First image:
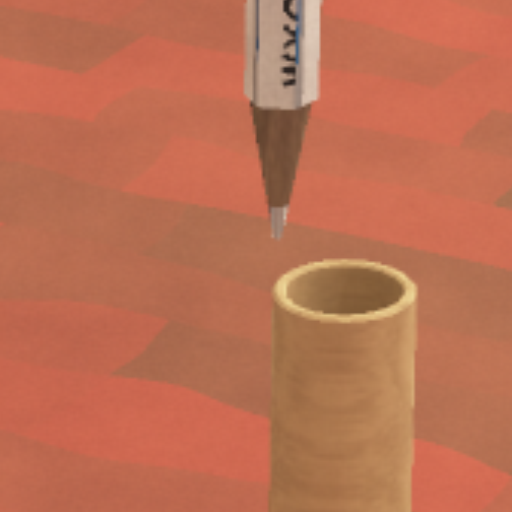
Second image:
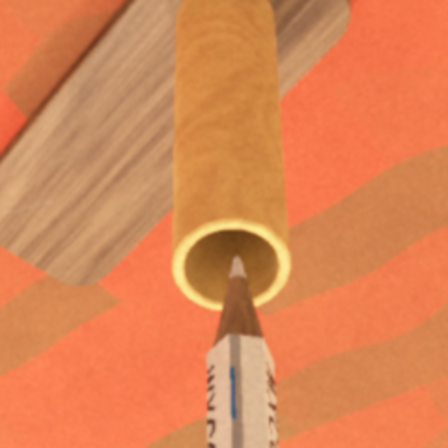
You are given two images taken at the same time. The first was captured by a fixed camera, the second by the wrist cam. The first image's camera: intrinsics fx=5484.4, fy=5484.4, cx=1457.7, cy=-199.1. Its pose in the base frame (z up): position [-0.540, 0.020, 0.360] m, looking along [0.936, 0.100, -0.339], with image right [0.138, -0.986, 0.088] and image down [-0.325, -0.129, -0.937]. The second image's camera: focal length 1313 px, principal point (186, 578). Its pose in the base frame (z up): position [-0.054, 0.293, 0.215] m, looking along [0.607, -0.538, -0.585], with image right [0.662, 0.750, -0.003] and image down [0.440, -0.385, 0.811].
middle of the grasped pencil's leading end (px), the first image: (277, 238)
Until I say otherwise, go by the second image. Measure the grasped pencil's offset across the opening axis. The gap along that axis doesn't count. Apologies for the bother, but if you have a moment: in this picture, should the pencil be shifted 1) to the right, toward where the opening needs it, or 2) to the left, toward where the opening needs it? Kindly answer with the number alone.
2
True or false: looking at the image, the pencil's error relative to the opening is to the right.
True
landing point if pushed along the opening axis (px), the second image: (235, 217)
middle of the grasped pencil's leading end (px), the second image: (237, 259)
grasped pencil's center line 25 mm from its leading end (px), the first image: (282, 45)
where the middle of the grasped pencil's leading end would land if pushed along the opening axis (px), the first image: (276, 303)
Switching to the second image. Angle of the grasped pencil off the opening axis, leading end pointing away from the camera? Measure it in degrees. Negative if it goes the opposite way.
-1
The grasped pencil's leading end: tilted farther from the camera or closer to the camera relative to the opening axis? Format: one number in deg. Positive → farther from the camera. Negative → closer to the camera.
-1
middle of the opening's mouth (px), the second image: (231, 268)
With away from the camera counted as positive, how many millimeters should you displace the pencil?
9 mm
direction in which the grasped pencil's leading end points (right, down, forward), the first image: [-0.09, 0.94, 0.33]
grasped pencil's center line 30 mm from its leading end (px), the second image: (242, 424)
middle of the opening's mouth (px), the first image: (344, 288)
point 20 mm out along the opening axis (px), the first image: (348, 138)
